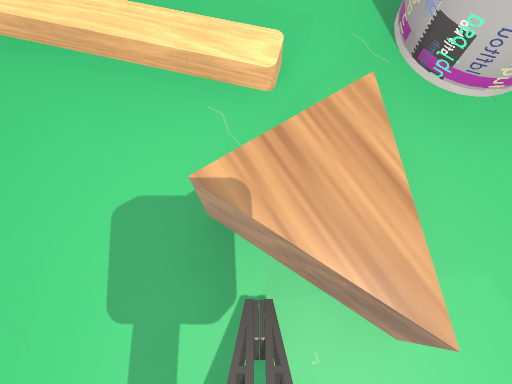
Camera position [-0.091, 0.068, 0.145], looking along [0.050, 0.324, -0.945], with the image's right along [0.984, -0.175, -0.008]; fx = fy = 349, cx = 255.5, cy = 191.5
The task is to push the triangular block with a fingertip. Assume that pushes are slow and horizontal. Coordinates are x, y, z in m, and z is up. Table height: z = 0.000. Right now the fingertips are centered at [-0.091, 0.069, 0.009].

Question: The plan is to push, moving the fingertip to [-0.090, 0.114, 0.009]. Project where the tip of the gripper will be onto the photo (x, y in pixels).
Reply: [240, 195]

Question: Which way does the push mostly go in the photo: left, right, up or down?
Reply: up

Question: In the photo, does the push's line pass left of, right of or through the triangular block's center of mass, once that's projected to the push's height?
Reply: Left of it

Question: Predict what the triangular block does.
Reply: It slides, and turns clockwise by about 25° (seen from above).
